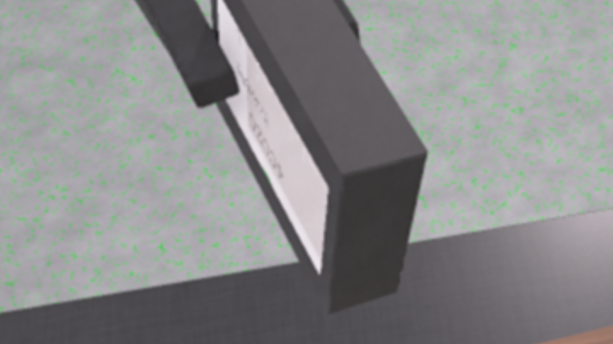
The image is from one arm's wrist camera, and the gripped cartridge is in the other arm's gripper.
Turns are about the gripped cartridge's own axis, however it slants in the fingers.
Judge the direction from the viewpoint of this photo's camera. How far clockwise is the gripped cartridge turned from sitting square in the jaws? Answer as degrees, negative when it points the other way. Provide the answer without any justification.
12

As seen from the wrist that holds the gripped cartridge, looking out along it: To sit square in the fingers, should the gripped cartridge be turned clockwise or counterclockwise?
Clockwise
